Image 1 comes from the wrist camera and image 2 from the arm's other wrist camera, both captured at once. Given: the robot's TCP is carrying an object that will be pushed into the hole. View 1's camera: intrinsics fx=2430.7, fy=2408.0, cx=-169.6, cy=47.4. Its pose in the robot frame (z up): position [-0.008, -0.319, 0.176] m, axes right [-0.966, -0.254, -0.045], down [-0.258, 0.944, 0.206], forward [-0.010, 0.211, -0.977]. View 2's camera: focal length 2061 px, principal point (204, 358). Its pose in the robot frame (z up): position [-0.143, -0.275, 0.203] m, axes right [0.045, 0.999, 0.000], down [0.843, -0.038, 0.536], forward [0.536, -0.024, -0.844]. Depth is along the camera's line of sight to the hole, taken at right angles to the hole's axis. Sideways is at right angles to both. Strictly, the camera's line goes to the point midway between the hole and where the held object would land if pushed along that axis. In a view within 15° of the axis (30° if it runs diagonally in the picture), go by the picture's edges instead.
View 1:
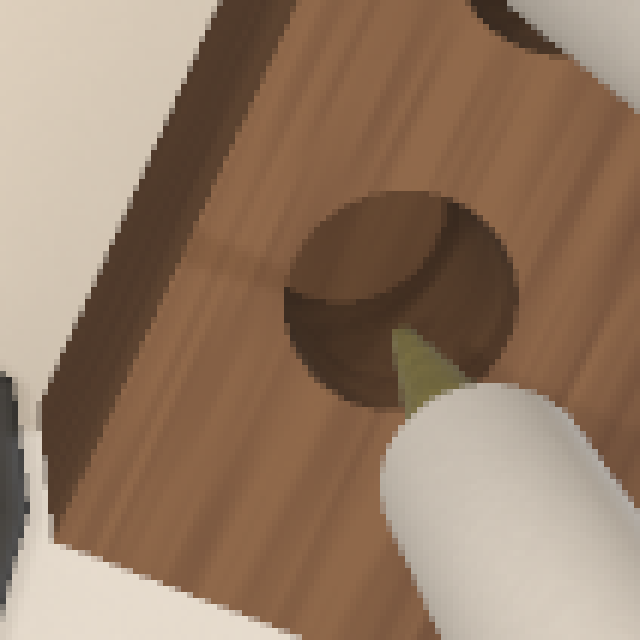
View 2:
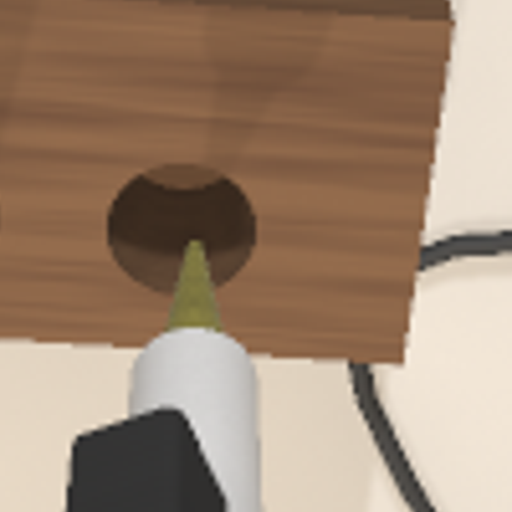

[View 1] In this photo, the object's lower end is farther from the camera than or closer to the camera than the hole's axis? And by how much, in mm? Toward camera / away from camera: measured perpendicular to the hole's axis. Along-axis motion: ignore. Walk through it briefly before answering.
View 1: tip at (403, 337), hole at (400, 302)
View 2: tip at (195, 246), hole at (181, 230)
Let g be the gap along the axis, d the offset away from view 1's camera, and s the offset to the right in view 1
s ≈ -0.9 mm
In view 1 it looks 1.9 mm out along the axis: 0.35 g + 0.94 d + 0.01 s = 1.9
In view 2 it looks 1.5 mm out along the axis: 0.48 g - 0.67 d - 0.56 s = 1.5
Solving: g = 3.2 mm, d = 0.8 mm
Final answer: 0.8 mm farther
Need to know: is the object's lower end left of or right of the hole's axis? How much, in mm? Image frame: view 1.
0.9 mm left
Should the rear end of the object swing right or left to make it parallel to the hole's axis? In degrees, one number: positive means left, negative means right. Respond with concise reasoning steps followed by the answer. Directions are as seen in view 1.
Tip at (403, 337)
30 mm back along its center line: (517, 535)
If it were straight, that would be at (518, 536)
The difference has a component of 0.9 px left
At about 20.86 px/mm, that's 0.9 / 20.86 = 0.0 mm
Its rear end leans asin(0.0 / 30) = 0° that way
Final answer: 0
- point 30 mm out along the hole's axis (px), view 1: (512, 487)
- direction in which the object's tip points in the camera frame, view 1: [0.05, -0.21, 0.98]
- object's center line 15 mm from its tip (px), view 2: (194, 331)
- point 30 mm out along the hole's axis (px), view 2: (178, 406)
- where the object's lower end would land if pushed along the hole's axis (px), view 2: (195, 230)
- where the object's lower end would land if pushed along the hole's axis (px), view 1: (394, 320)
